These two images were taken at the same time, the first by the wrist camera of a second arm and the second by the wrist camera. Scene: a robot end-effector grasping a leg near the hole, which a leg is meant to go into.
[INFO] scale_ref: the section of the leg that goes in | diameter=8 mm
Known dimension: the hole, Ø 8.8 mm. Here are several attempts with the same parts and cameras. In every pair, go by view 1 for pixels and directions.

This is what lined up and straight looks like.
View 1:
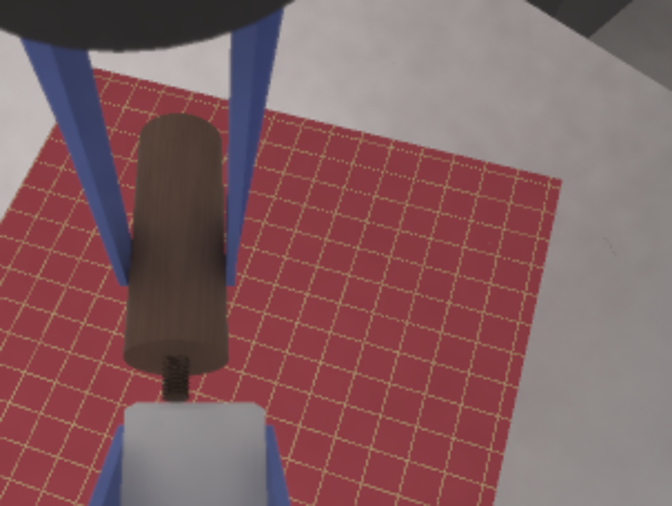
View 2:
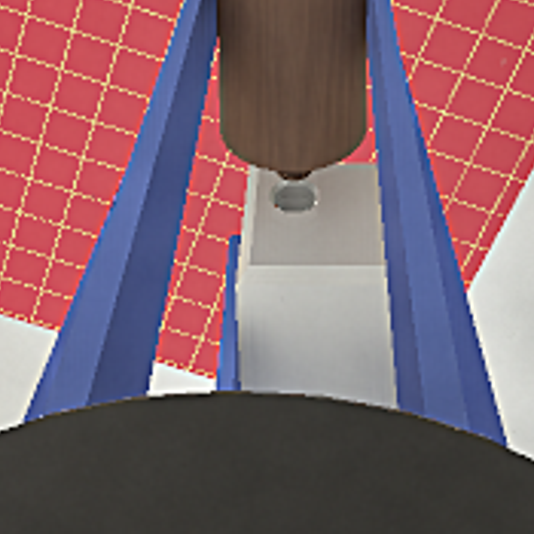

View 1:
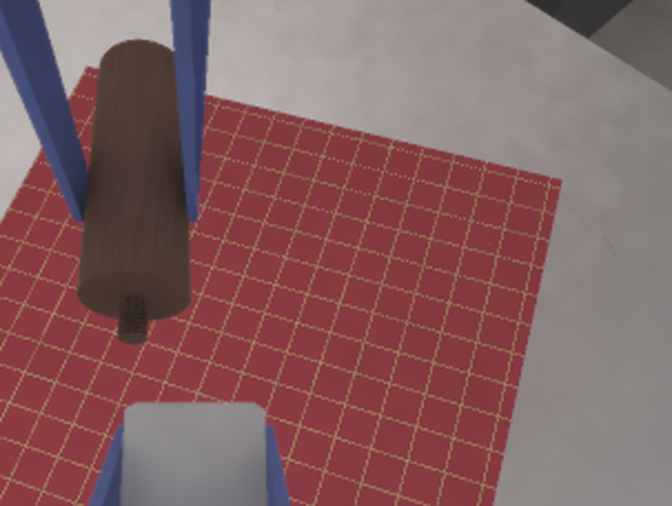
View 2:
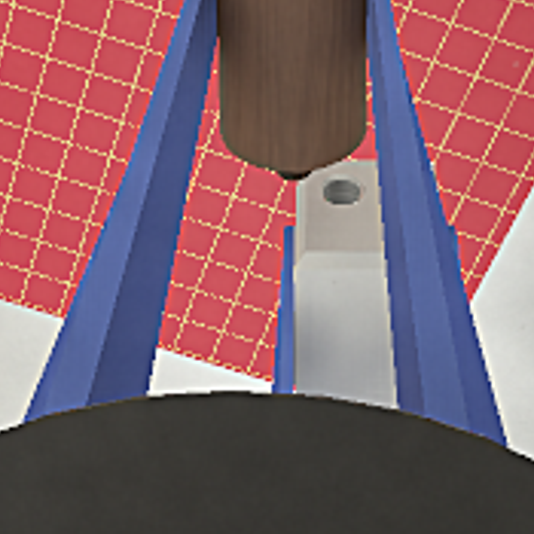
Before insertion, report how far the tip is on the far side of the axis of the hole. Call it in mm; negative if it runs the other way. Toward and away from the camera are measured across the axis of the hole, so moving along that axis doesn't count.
-14
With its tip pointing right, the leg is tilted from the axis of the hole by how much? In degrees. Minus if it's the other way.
0
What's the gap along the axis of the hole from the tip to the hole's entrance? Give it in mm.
18 mm

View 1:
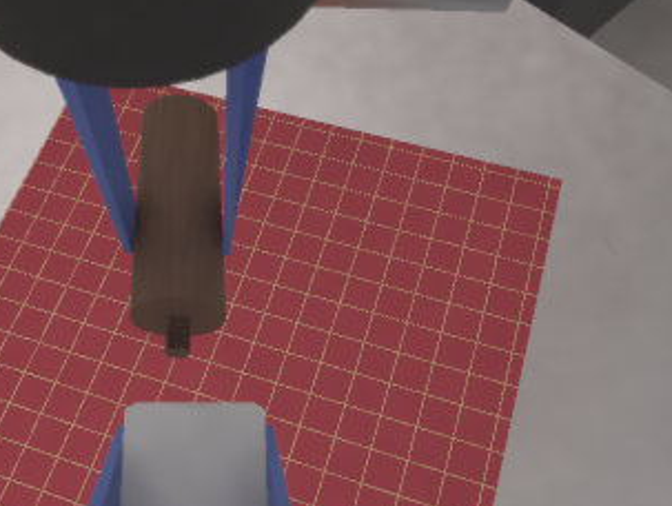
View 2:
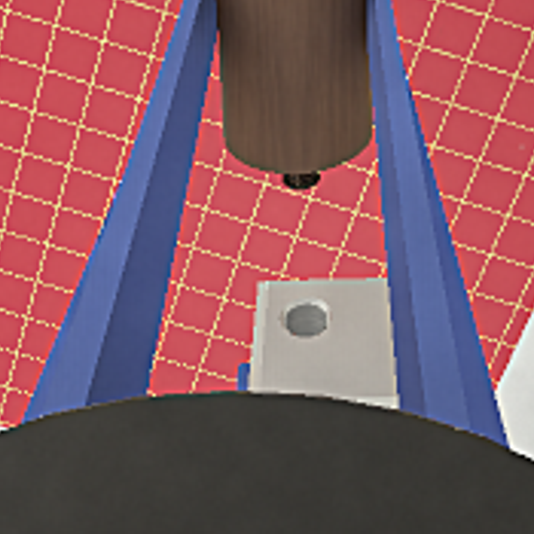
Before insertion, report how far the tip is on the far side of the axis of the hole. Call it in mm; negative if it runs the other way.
11
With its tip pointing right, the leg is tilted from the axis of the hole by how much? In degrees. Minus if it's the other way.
0
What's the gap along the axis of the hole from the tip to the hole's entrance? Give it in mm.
24 mm

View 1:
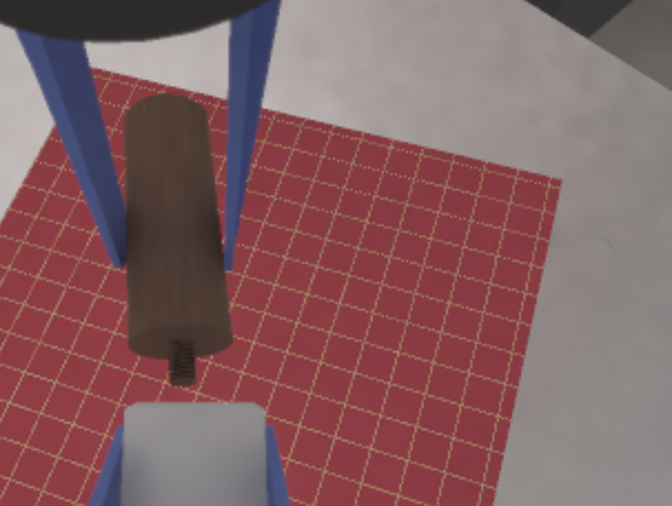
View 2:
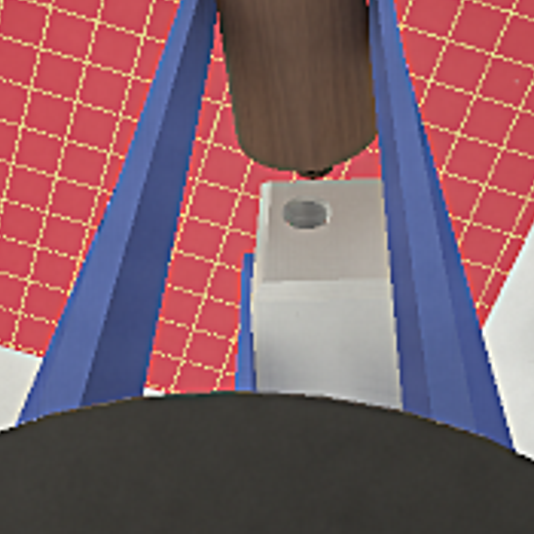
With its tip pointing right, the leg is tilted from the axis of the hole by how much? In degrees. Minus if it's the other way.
4
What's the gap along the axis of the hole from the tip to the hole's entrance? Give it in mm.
11 mm

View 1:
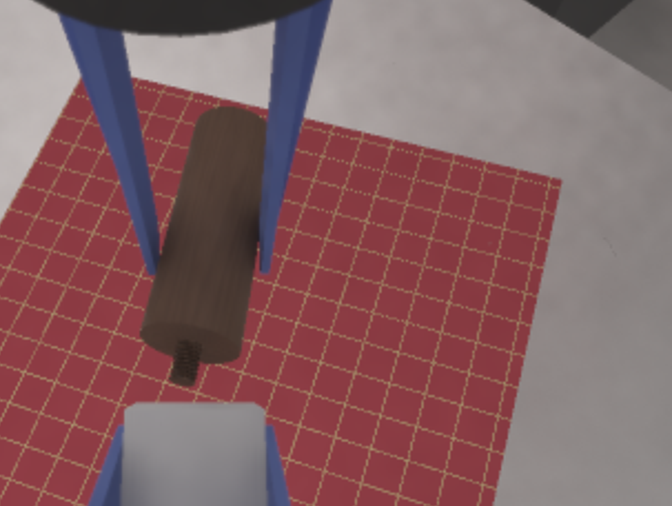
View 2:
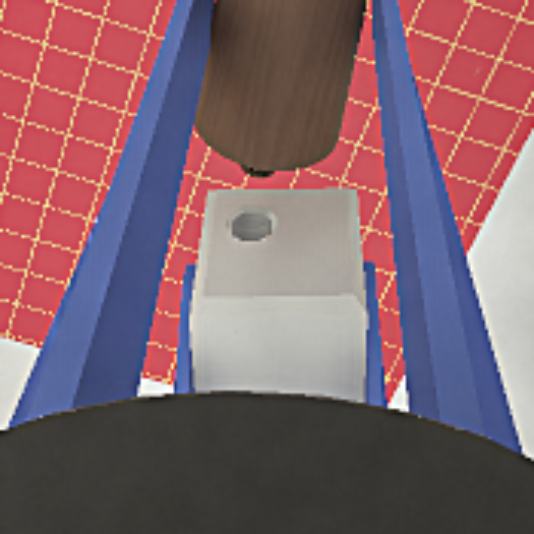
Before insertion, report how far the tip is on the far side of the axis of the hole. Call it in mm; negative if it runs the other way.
3
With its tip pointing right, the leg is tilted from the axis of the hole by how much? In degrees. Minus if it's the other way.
-11
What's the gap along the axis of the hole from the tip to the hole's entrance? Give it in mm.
13 mm
